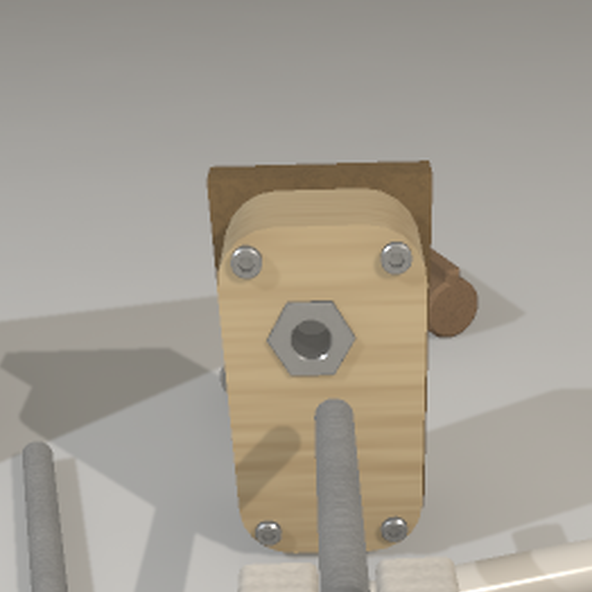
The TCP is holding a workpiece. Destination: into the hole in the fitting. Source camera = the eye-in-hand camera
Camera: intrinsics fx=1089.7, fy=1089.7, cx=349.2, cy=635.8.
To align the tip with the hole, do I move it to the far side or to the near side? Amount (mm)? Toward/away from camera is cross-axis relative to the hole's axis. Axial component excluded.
Near side, 9.7 mm
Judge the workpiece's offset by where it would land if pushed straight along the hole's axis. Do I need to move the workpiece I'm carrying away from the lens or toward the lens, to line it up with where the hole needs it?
I need to move it toward the lens.
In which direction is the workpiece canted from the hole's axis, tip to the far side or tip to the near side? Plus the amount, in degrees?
Far side, 2°
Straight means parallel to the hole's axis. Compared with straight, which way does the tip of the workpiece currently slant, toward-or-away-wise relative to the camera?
Away from the camera
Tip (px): (334, 416)
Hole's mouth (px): (311, 341)
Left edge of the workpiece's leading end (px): (314, 416)
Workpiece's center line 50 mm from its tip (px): (343, 573)
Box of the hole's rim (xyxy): [291, 321, 331, 359]
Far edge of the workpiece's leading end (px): (334, 434)
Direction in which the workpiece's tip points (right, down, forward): [-0.04, -0.60, 0.80]
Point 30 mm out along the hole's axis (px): (310, 422)
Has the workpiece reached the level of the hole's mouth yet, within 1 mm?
No
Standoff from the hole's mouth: 9.8 mm
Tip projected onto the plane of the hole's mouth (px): (333, 391)
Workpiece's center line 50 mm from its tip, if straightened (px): (337, 585)
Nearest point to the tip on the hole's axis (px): (310, 365)
